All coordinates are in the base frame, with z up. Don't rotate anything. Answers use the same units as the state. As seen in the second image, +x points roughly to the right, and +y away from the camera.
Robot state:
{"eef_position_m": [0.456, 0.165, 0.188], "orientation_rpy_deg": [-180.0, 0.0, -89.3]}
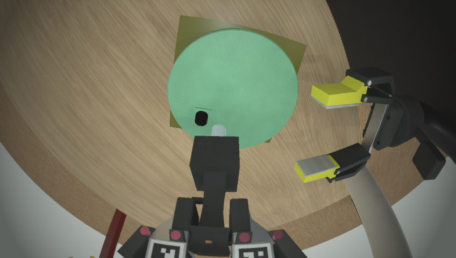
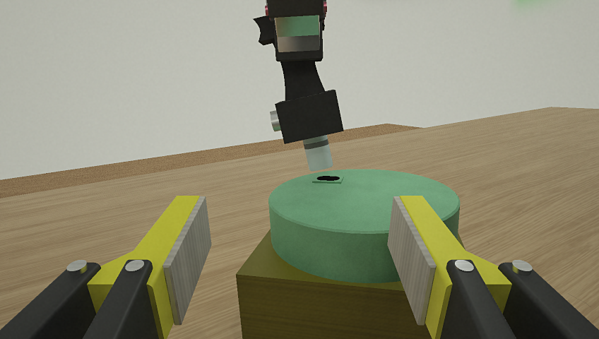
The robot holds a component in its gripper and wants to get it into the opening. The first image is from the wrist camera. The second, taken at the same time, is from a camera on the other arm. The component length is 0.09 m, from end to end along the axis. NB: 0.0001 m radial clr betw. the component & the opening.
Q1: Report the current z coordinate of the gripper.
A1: 0.188 m
